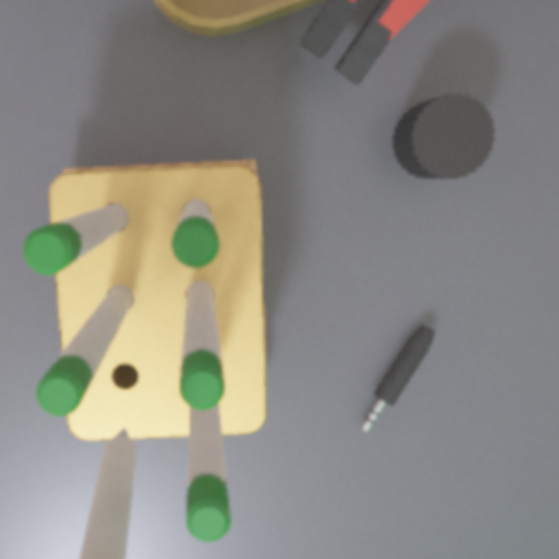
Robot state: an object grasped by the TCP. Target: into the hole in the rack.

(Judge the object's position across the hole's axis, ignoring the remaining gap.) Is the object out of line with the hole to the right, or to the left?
right
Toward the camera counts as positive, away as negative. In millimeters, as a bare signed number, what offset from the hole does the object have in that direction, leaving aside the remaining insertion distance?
-2.9
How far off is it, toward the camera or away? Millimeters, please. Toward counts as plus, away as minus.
-2.9 mm
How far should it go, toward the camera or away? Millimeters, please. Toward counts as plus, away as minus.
+2.9 mm
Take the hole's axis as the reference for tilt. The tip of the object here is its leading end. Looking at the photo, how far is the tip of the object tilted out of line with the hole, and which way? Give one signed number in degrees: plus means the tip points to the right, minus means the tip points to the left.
-2°
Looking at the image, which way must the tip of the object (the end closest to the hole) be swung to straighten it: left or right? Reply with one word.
right
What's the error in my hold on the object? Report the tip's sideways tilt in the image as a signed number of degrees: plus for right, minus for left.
-2°
